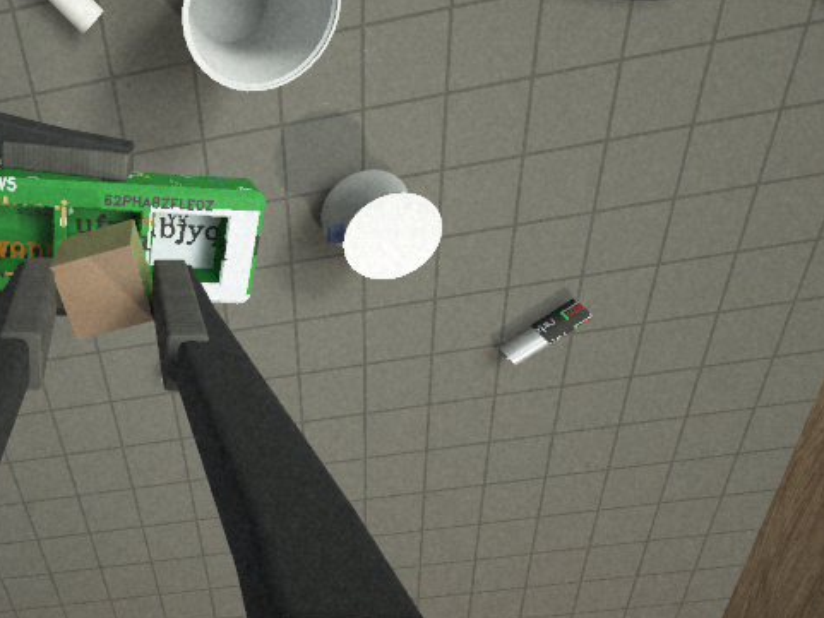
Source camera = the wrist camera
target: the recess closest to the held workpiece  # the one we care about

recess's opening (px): (102, 245)
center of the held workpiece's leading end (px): (109, 262)
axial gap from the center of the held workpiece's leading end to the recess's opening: 0.0128 m
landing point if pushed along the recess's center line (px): (109, 245)
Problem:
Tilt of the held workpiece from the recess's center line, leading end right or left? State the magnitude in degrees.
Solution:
right, 4°
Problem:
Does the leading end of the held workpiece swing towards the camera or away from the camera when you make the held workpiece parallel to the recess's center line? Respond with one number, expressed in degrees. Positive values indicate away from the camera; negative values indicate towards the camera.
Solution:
-2
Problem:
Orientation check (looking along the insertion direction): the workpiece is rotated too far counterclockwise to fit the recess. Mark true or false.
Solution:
True
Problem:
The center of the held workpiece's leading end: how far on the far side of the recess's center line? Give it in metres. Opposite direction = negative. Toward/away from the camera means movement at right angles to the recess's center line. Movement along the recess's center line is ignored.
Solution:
0.0000
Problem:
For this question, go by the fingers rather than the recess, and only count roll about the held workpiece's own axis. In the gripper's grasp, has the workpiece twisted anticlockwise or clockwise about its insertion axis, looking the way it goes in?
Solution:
Anticlockwise
